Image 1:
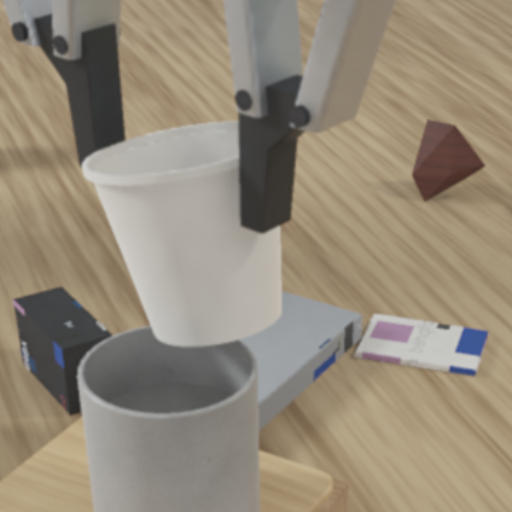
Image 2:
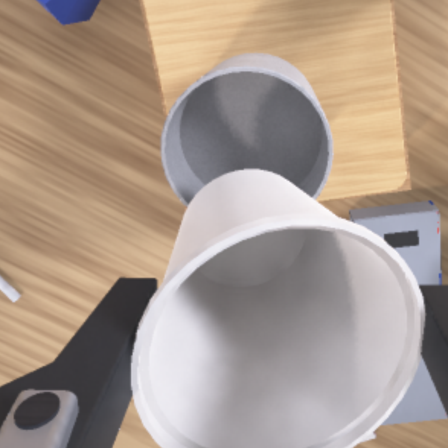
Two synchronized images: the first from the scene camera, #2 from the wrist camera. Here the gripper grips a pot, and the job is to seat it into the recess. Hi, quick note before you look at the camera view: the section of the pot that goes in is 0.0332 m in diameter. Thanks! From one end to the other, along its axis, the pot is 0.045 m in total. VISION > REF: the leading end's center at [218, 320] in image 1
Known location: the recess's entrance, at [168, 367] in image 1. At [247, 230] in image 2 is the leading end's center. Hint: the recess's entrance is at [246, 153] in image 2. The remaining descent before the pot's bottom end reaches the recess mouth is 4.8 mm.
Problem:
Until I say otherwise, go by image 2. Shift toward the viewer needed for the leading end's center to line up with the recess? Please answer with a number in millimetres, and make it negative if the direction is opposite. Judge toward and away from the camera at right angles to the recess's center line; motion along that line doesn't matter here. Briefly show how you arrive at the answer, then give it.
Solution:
Image 2: leading end at [247, 230], recess at [246, 153]
Image 1: leading end at [218, 320], recess at [168, 367]
Let g be the gap along the axis, d the offset away from image 2's camera, and s the offset to the right in image 2
s ≈ 3.6 mm
In image 2 it looks 19.3 mm out along the axis: 0.3 g + 0.95 d - 0.05 s = 19.3
In image 1 it looks 11.3 mm out along the axis: 0.86 g + 0.3 d + 0.42 s = 11.3
Solving: g = 4.8 mm, d = 19.0 mm
=> +19.0
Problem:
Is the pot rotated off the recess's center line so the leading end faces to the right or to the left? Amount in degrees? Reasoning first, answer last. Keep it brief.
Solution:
Leading end at [247, 230]
30 mm back along its center line: [270, 302]
If it were straight, that would be at [236, 302]
The difference has a component of 33.6 px to the right
At about 5.22 px/mm, that's 33.6 / 5.22 = 6.4 mm
Its back end leans asin(6.4 / 30) = 12° that way, so its leading end points to the left
=> left, 12°
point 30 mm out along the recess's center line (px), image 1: [161, 257]
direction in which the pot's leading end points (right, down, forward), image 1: [0.14, 0.87, 0.47]
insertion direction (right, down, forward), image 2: [-0.01, -0.23, 0.97]
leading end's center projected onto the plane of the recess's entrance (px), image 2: [248, 222]
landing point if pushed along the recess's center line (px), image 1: [218, 336]
